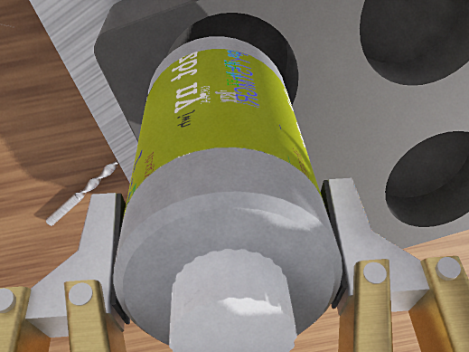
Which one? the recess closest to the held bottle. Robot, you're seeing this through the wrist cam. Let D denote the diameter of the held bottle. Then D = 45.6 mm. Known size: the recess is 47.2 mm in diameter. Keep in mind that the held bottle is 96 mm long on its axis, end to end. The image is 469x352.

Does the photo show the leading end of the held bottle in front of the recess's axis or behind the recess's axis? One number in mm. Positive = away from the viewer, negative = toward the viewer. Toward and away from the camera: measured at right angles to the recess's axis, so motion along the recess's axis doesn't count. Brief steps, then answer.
Leading end at [217, 104], recess at [231, 84]
Gap along the axis ≈ 9.9 mm
Pushed straight in, it lands at [216, 92]
Its miss has a component of 5.3 px away from the viewer
Scale that way ≈ 2.76 px/mm
Offset = 5.3 / 2.76 = 1.9 mm
=> +1.9
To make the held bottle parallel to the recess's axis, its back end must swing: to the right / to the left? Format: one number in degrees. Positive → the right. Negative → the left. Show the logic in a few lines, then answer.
Leading end at [217, 104]
50 mm back along its center line: [223, 191]
If it were straight, that would be at [229, 186]
The difference has a component of 6.3 px to the left
At about 3.97 px/mm, that's 6.3 / 3.97 = 1.6 mm
Its back end leans asin(1.6 / 50) = 2° that way, so its leading end points to the right
=> +2
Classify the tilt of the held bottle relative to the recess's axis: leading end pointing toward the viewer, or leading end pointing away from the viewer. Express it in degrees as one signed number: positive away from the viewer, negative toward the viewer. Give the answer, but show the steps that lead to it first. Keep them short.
Leading end at [217, 104]
50 mm back along its center line: [223, 191]
If it were straight, that would be at [229, 186]
The difference has a component of 3.2 px away from the viewer
At about 3.31 px/mm, that's 3.2 / 3.31 = 1.0 mm
Its back end leans asin(1.0 / 50) = 1° that way, so its leading end points toward the viewer
=> -1
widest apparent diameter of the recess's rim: 137 px
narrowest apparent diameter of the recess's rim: 131 px
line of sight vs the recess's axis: 22°
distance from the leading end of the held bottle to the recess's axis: 5.9 mm
